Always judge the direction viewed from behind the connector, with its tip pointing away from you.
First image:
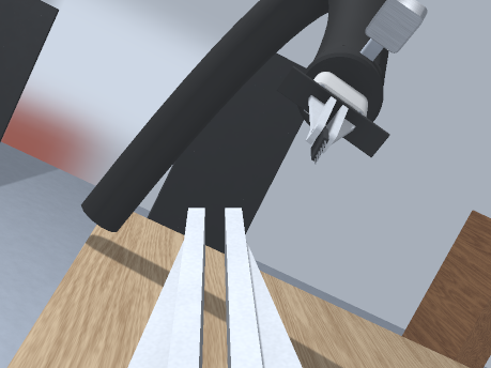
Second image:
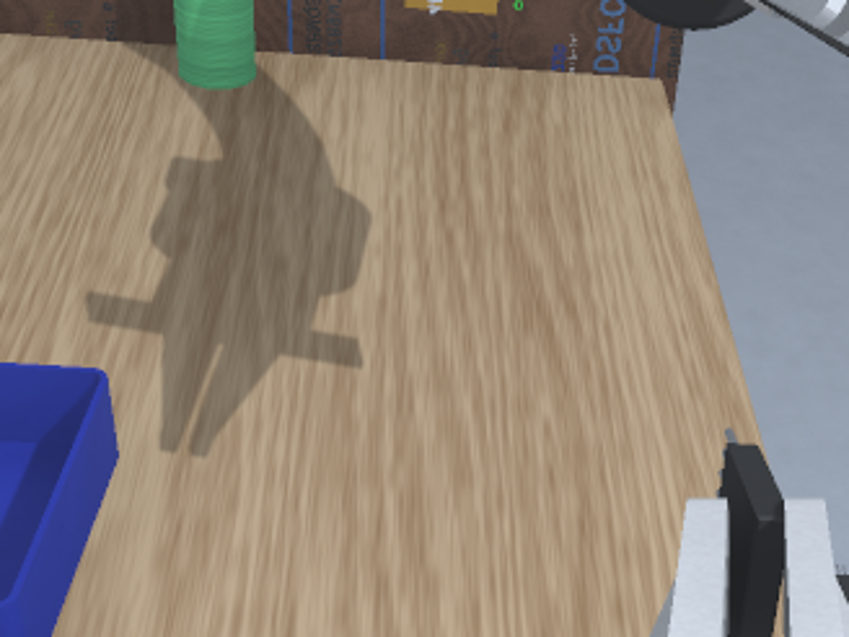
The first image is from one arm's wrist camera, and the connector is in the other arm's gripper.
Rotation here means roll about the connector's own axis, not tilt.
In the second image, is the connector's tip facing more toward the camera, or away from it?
away
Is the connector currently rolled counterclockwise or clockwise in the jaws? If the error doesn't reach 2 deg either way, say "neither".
clockwise
